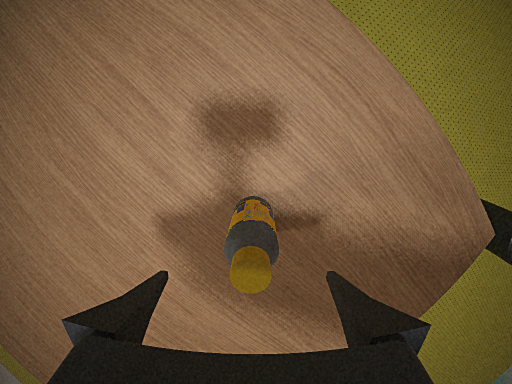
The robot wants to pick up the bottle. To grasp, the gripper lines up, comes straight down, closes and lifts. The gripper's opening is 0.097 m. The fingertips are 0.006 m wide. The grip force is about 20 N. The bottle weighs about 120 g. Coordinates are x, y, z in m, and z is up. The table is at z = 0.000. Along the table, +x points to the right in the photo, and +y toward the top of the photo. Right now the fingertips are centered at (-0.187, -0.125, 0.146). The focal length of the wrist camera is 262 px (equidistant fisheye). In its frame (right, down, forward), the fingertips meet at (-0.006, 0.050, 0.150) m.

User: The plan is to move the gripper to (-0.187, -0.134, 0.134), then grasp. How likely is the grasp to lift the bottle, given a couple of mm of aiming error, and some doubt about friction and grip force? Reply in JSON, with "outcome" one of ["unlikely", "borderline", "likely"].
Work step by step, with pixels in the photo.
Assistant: Open fingertips: (175, 276) and (321, 276)
Their height above the table: 0.134 m
Way in: clear.
Between the pads: nothing. They close 0.004 m short of it.
Answer: {"outcome": "unlikely"}
